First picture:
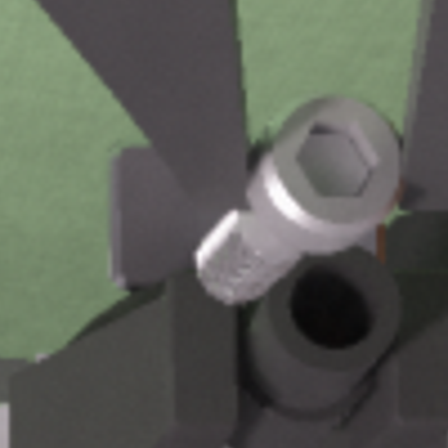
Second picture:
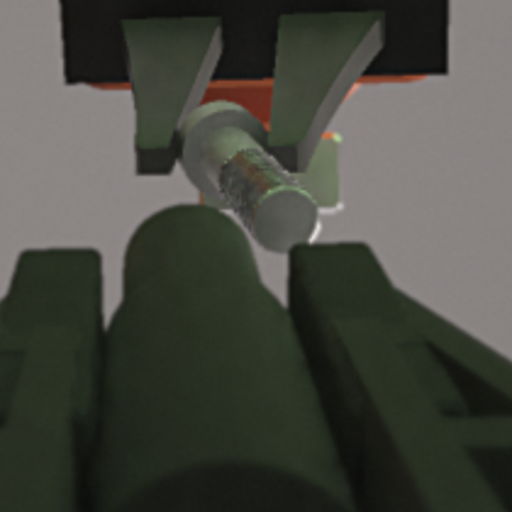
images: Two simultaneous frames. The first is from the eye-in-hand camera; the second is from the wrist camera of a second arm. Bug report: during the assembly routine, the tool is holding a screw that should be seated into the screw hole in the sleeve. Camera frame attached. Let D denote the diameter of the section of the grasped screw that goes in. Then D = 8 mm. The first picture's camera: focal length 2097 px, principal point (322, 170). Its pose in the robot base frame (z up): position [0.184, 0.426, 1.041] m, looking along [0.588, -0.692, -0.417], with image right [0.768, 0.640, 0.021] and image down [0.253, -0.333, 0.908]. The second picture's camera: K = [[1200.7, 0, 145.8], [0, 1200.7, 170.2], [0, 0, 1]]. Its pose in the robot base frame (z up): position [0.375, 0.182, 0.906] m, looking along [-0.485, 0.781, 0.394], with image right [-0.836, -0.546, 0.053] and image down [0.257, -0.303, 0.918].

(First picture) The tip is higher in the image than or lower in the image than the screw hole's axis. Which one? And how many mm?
Higher, 2.2 mm

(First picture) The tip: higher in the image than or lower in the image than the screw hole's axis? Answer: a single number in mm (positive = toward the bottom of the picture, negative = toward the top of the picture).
-2.2

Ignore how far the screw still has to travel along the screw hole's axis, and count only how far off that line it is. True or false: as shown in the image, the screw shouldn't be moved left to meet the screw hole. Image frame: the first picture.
True

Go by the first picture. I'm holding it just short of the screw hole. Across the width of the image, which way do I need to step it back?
To the right.
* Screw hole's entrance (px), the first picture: (334, 305)
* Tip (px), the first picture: (234, 265)
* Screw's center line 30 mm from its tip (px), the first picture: (310, 186)
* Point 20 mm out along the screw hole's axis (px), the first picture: (364, 259)
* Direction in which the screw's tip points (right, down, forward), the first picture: [-0.26, 0.26, 0.93]
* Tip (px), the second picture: (286, 221)
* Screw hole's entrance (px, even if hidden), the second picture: (188, 266)
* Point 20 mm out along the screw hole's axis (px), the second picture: (182, 212)
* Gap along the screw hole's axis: 6.9 mm
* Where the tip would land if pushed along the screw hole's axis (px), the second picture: (293, 240)
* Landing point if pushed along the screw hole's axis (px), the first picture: (227, 280)
